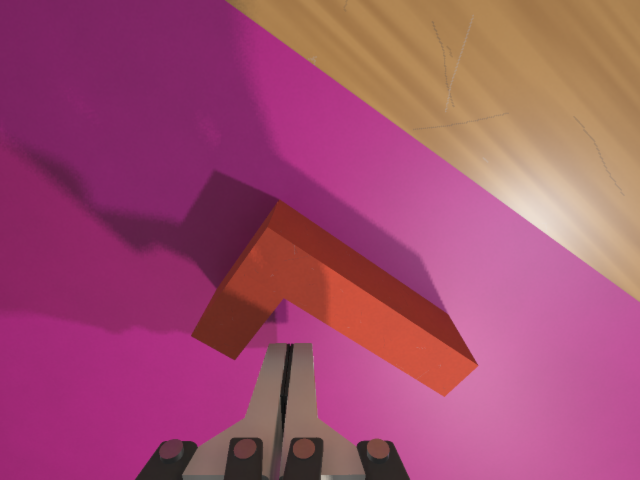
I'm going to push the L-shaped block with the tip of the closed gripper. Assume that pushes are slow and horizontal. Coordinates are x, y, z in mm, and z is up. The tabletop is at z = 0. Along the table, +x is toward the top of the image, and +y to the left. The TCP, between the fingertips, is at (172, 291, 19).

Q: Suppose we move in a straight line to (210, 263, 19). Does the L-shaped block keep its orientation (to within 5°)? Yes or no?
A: No

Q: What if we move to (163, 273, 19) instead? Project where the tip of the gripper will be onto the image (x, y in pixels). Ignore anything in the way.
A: (348, 394)

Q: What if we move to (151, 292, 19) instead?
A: (291, 422)

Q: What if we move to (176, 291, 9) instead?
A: (293, 341)

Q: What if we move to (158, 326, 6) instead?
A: (201, 378)

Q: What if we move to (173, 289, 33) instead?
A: (297, 401)
